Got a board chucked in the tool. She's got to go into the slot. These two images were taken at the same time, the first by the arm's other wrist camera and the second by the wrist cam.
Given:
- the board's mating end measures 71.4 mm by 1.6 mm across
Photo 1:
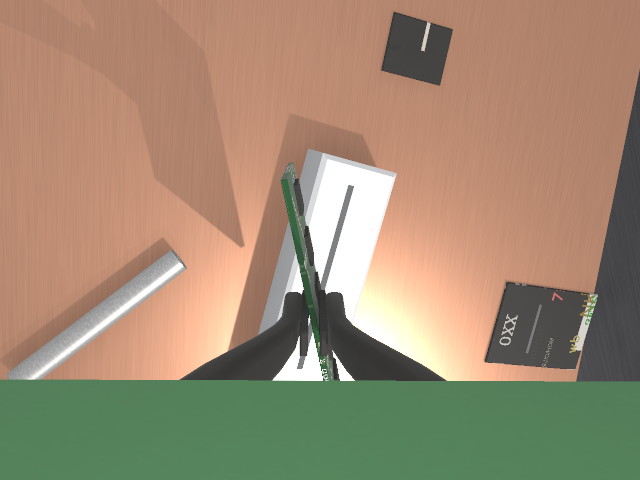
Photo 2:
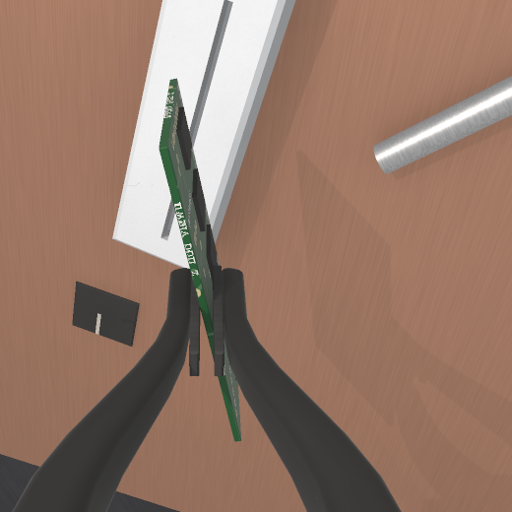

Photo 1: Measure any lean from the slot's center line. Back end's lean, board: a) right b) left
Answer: b
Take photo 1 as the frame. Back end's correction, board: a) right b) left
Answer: a
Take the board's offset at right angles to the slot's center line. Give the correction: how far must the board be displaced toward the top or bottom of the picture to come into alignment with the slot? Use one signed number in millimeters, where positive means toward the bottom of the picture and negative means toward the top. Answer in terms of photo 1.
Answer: +11.4 mm
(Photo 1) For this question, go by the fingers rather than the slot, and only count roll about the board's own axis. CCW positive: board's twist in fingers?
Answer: +11.6°
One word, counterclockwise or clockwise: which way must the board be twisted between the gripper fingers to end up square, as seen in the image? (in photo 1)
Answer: clockwise
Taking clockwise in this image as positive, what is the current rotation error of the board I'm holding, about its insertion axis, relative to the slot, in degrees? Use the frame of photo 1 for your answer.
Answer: -27.2°
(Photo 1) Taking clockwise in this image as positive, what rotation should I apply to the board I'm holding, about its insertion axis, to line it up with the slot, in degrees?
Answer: +27.2°
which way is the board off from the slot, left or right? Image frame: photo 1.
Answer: left
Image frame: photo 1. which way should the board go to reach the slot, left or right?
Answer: right
